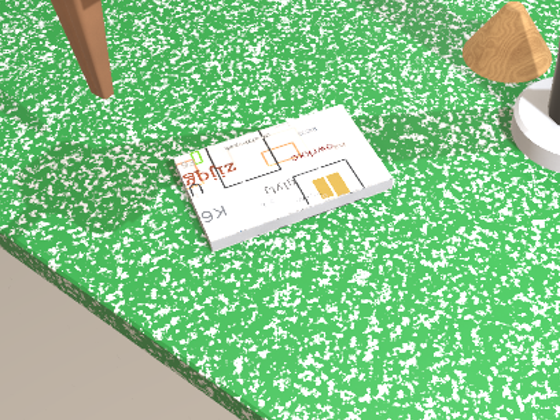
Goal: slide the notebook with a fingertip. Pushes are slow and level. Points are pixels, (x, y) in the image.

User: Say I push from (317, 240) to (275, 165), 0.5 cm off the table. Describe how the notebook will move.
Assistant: It slides along with almost no turn.
